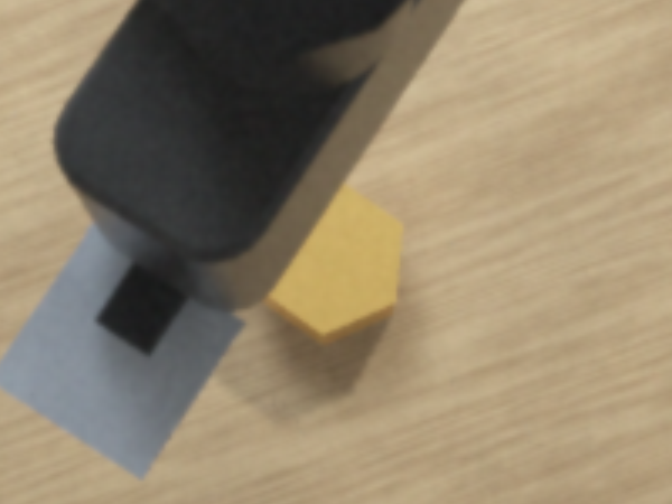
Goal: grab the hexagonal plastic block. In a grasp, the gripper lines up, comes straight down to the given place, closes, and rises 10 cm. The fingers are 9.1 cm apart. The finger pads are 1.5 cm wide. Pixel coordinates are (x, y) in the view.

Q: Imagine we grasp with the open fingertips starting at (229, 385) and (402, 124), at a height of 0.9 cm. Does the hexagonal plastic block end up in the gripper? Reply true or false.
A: true
